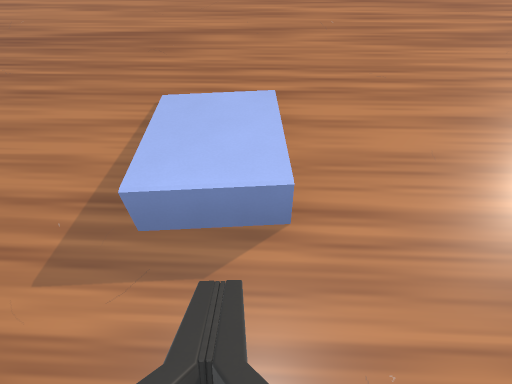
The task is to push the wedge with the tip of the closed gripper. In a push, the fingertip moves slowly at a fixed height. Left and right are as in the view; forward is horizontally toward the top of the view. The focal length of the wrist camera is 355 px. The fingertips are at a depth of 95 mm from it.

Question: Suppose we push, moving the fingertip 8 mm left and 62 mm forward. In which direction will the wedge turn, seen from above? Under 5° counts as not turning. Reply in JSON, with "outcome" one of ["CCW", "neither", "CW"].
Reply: {"outcome": "neither"}

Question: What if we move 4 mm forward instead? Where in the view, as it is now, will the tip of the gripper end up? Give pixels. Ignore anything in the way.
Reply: [223, 304]
